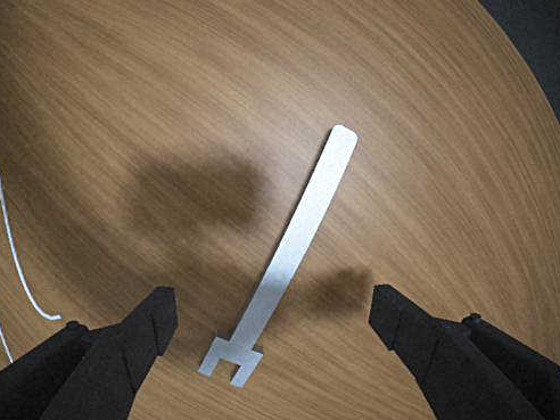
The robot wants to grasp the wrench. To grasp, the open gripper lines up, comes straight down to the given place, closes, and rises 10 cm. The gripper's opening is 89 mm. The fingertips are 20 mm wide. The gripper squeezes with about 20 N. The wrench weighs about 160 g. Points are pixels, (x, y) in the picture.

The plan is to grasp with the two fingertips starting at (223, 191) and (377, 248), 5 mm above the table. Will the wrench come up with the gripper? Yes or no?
Yes
